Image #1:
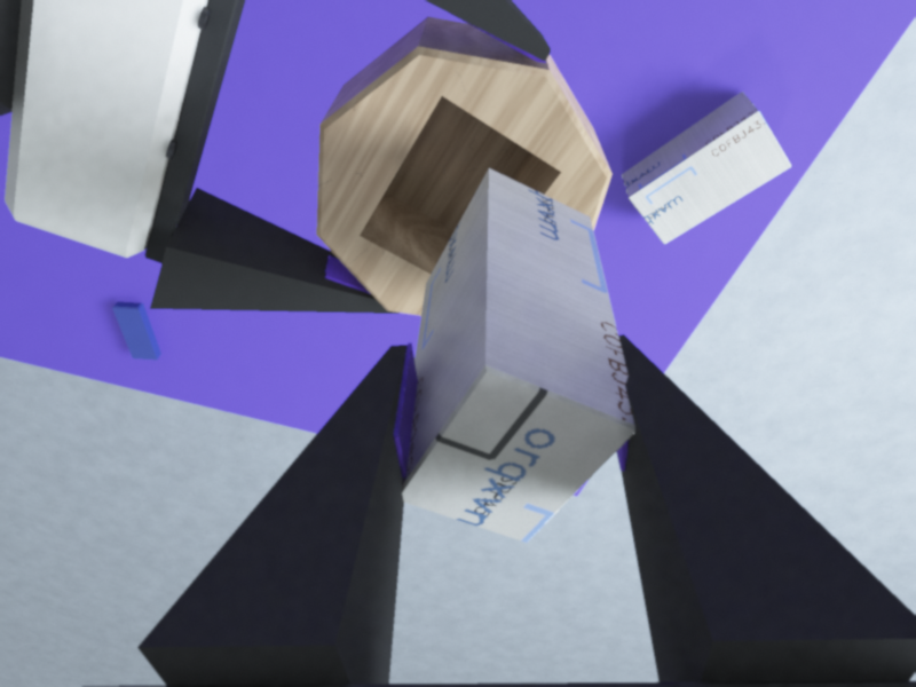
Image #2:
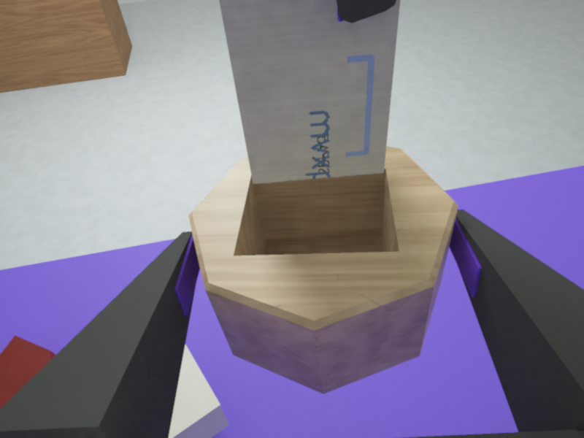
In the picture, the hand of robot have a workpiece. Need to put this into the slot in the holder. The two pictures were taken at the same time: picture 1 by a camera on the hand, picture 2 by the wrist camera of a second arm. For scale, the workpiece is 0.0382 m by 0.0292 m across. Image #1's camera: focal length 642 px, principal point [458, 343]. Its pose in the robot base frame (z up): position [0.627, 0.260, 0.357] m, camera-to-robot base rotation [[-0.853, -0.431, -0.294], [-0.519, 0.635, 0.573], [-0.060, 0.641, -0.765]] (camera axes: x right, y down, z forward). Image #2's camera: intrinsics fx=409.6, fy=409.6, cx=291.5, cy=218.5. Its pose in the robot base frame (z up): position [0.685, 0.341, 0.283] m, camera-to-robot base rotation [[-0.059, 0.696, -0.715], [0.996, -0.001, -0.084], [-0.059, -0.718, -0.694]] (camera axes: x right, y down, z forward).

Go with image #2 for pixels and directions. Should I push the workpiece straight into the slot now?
No. Tilt the workpiece's rear end 2.0° left, pivoting on its leading end. Roll it 5.9° clockwise, as seen from its rear end. Move the workpiece 15.4 mm to the near side. Then slide it straight in.
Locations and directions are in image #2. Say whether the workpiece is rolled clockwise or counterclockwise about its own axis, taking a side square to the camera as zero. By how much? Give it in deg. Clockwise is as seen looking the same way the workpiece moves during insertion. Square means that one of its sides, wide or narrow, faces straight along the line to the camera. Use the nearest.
2.8° counterclockwise
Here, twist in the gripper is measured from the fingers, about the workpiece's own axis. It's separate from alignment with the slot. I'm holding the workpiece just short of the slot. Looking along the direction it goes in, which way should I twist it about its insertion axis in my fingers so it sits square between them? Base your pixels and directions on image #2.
Counterclockwise
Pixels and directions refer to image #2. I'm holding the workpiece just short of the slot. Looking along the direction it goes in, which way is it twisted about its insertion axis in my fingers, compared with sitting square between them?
Clockwise
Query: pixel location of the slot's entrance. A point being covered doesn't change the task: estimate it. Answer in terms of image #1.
[456, 205]
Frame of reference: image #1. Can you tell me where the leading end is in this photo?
[504, 250]
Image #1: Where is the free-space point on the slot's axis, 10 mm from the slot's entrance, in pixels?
[455, 221]
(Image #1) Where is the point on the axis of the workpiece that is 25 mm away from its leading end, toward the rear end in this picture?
[505, 304]
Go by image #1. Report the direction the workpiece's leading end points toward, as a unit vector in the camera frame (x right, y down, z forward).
[0.05, -0.63, 0.77]
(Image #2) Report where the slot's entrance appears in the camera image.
[315, 208]
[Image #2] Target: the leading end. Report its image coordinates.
[314, 151]
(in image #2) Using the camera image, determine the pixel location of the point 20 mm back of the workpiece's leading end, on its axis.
[311, 92]
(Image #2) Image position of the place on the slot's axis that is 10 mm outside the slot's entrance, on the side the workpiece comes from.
[313, 183]
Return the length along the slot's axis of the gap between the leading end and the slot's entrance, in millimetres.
10.5
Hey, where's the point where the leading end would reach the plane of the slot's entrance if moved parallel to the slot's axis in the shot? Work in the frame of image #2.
[316, 177]
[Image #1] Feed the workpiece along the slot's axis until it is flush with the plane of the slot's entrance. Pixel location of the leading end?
[503, 232]
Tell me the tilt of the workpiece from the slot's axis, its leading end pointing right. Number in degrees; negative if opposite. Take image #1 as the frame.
1.0
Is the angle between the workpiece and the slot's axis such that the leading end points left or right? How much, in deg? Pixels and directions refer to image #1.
1.0° right
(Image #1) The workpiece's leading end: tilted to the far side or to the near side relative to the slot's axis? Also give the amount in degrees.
1.7° to the near side
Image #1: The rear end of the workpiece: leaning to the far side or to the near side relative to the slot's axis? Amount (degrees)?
1.7° to the far side
